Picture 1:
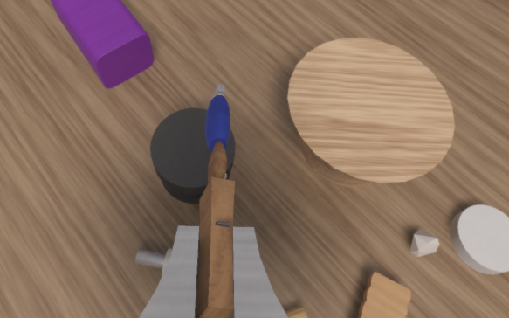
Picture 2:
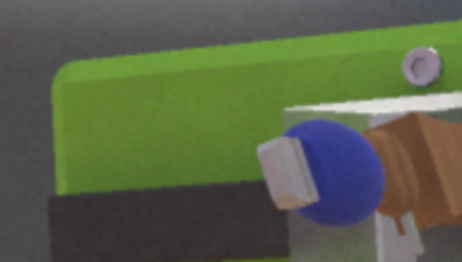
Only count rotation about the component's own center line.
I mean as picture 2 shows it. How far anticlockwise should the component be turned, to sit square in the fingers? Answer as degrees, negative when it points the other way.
-16
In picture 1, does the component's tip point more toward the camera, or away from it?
Away
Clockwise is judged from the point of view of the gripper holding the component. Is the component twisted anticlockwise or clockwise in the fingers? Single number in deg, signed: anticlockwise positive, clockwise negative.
-16
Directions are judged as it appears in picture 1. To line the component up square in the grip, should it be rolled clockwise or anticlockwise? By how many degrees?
Anticlockwise, 16°
